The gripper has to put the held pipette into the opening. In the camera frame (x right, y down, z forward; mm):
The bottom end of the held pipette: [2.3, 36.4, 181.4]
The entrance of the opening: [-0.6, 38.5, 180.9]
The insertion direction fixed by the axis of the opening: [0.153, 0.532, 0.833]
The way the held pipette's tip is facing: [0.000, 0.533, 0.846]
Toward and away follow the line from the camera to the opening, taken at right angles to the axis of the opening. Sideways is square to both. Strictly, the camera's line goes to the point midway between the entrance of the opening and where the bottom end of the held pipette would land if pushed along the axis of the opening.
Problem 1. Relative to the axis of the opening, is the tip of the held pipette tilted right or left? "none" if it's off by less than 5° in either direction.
Left

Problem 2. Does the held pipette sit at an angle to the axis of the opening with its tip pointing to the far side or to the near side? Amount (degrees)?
4° to the far side

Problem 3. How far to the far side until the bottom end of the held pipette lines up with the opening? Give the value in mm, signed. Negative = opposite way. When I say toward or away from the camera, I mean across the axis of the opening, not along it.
-1

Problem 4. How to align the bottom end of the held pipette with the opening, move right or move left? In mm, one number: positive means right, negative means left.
-3
